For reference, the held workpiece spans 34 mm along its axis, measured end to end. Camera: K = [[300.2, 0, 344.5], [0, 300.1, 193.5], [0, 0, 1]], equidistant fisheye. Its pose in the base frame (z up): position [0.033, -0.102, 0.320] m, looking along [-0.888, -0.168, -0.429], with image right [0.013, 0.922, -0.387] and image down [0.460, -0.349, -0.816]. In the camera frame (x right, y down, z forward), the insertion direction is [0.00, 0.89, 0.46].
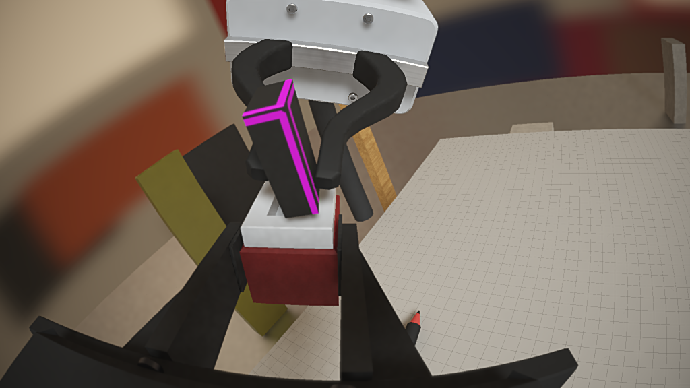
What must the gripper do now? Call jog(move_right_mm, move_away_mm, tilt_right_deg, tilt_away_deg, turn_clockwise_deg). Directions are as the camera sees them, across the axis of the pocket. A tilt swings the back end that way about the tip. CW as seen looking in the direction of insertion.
jog(-3.4, 9.1, 12, 13, 1)
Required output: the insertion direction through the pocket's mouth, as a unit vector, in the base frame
[0.00, -0.39, -0.92]
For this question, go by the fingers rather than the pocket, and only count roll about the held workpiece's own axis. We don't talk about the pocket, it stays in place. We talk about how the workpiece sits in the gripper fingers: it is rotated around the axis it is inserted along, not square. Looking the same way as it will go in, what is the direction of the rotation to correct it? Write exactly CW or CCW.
CW
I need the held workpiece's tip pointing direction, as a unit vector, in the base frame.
[-0.25, -0.21, -0.95]
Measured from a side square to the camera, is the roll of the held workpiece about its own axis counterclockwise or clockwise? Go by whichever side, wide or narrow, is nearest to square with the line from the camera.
Clockwise
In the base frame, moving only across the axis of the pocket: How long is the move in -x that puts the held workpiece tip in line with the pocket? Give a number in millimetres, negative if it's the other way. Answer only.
8.4
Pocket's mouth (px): [293, 199]
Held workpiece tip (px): [303, 196]
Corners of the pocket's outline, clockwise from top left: [279, 186], [316, 185], [311, 215], [266, 215]
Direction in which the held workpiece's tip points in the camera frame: [0.17, 0.73, 0.66]
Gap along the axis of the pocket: 5.5 mm
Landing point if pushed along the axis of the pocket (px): [305, 212]
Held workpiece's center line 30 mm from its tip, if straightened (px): [298, 97]
